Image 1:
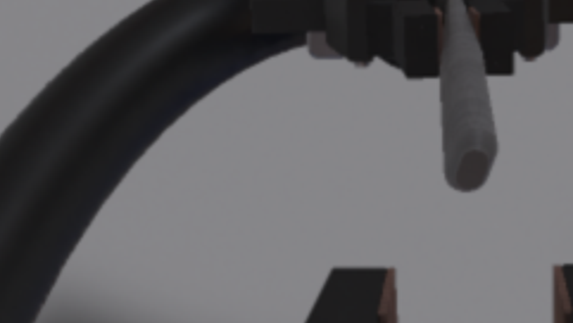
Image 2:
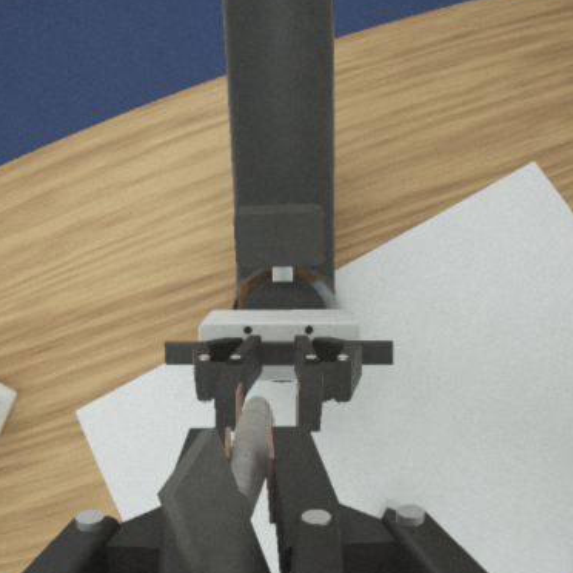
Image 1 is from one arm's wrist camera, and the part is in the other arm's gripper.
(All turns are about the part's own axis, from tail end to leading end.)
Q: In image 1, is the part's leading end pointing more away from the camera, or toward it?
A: Toward
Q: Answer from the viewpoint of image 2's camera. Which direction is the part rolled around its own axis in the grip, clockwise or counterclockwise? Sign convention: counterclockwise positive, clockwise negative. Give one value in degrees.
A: +19
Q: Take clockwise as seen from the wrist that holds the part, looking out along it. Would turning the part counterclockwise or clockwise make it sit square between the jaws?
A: Clockwise
